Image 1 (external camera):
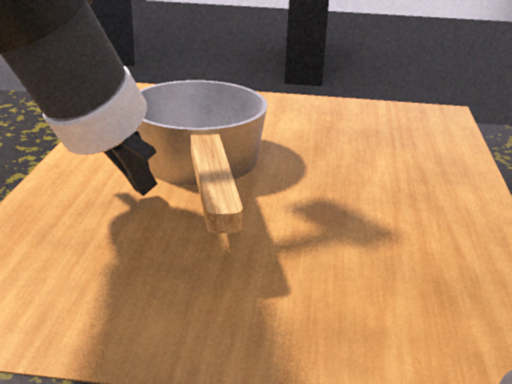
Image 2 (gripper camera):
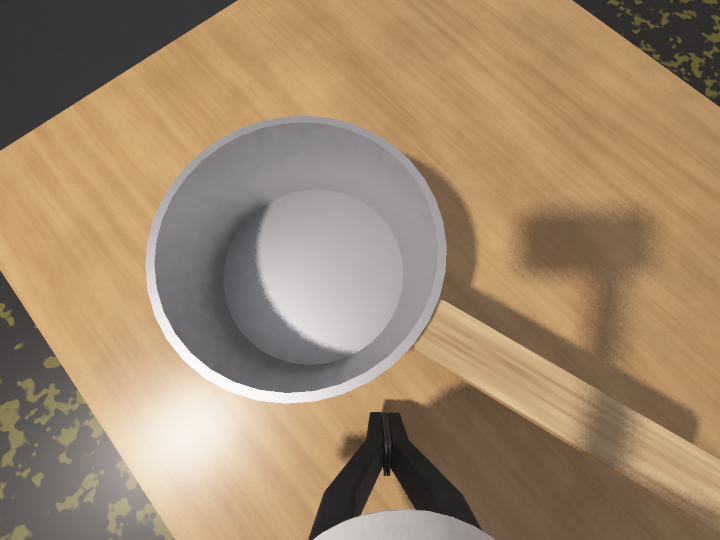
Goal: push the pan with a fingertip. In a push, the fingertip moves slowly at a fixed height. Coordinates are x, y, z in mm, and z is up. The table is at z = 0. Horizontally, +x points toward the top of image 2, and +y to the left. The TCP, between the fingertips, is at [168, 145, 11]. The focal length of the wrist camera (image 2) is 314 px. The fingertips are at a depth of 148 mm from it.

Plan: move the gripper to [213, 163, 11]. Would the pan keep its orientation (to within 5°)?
Yes

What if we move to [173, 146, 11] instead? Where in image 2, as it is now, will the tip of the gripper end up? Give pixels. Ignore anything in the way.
[382, 415]

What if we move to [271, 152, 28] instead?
[369, 209]
